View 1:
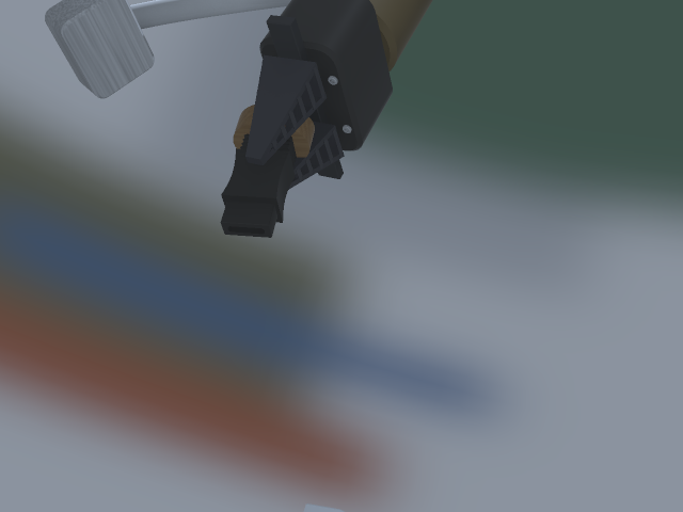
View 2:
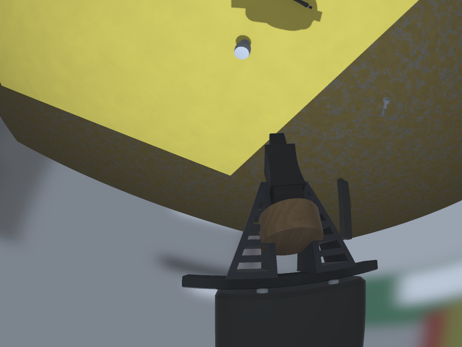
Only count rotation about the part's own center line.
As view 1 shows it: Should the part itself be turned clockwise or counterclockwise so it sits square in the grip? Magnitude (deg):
6 degrees counterclockwise
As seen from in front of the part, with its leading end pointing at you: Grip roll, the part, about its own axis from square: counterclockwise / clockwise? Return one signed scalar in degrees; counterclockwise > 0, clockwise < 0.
-6
